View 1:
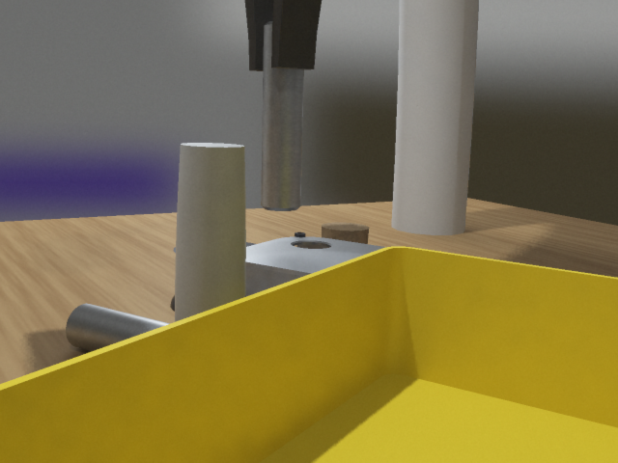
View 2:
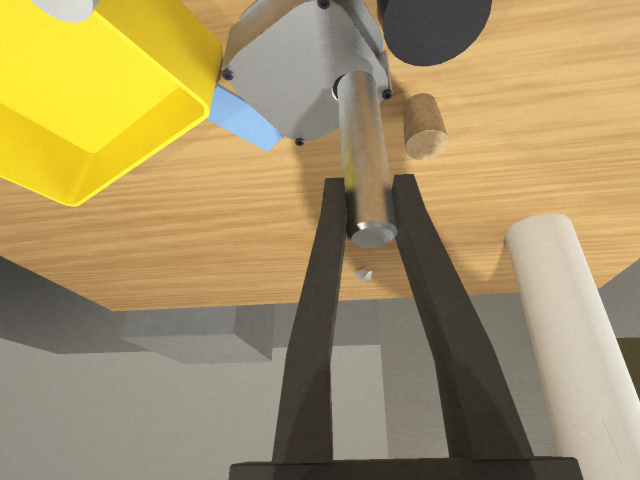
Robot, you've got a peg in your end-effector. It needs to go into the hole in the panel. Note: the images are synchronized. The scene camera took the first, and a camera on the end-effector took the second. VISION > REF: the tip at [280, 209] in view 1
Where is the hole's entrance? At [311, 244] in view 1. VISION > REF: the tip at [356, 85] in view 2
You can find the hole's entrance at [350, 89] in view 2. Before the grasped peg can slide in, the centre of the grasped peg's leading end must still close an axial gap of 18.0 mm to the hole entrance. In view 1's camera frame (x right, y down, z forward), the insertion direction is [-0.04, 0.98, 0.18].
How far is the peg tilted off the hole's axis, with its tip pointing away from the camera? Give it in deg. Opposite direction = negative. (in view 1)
-1
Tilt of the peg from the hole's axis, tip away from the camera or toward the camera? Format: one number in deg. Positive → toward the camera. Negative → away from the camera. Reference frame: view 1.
1
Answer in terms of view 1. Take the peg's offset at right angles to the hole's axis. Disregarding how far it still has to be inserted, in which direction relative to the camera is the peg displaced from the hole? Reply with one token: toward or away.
toward
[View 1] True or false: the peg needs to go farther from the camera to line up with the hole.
True
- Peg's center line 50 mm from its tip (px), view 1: [282, 105]
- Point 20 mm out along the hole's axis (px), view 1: [313, 204]
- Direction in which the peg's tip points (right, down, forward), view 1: [-0.03, 0.99, 0.16]
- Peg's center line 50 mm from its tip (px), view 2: [364, 162]
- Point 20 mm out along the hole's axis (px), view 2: [351, 114]
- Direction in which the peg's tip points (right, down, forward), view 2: [-0.02, -0.87, 0.49]
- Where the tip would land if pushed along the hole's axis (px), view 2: [355, 62]
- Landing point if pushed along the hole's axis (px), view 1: [279, 245]
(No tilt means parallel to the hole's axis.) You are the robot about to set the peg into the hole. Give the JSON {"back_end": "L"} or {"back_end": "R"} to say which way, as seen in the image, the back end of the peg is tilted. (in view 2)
{"back_end": "R"}
